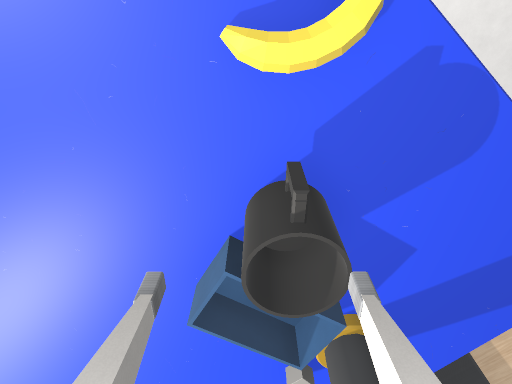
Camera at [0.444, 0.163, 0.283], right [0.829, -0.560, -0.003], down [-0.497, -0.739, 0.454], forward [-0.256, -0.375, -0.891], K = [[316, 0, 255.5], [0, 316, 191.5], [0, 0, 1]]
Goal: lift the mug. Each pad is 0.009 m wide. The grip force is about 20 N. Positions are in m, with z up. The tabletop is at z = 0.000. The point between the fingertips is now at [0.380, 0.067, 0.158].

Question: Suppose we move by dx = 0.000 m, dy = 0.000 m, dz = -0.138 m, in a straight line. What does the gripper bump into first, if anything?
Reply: Nothing

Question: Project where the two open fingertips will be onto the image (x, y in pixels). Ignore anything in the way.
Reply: [204, 173] and [309, 172]

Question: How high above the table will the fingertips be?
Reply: 0.020 m

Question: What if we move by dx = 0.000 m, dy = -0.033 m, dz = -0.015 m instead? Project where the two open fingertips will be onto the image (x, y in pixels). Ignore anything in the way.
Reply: [208, 296] and [366, 297]

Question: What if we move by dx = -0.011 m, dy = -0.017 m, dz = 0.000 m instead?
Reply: [170, 308] and [344, 309]
